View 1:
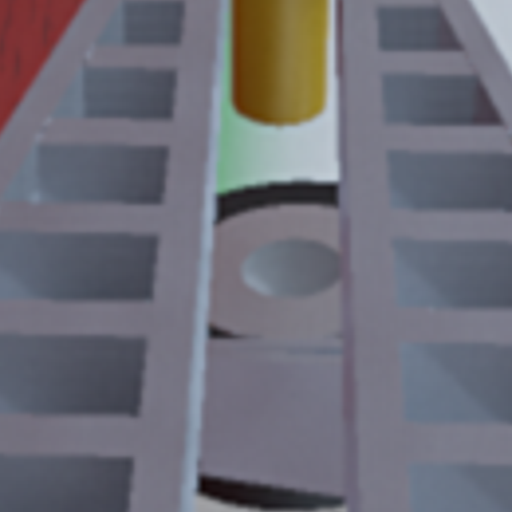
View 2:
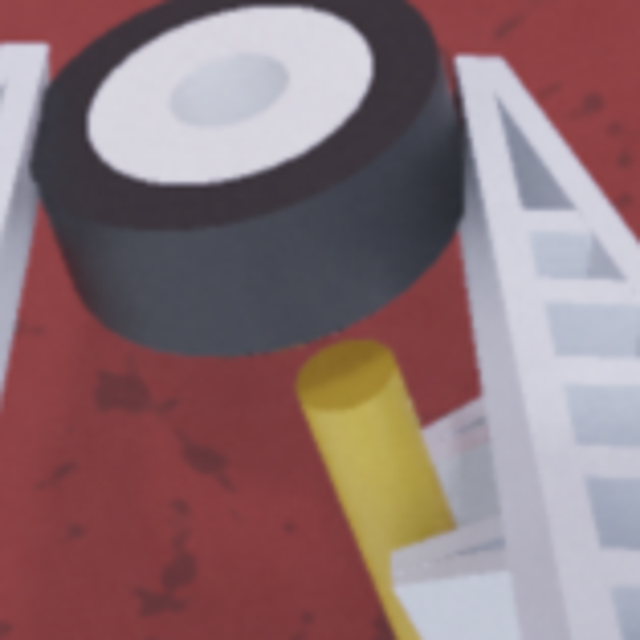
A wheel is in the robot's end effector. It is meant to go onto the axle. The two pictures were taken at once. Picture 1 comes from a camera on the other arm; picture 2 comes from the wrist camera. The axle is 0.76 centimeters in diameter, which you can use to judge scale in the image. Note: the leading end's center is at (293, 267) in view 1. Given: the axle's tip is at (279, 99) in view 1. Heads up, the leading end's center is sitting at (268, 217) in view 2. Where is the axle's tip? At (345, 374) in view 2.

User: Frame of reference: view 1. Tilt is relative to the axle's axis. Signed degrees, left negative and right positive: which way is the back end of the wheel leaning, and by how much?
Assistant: +4°

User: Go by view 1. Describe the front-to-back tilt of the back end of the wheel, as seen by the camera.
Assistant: Leaning toward the camera

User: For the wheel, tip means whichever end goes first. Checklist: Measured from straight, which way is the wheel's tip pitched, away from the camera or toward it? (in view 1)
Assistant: The tip is pitched 5° away from the camera.

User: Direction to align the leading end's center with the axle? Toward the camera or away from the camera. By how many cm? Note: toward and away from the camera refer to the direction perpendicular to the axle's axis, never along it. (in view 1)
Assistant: toward, 0.06 cm

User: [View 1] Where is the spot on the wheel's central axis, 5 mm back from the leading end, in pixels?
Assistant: (295, 322)

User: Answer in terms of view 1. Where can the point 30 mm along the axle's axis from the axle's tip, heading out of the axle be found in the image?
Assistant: (272, 416)

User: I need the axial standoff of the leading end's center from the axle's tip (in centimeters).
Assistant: 1.58 cm

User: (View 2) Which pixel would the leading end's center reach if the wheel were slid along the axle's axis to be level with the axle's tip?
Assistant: (337, 390)

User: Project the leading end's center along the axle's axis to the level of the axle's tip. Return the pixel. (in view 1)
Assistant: (297, 95)

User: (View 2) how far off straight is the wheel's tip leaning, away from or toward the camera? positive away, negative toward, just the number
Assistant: +5°
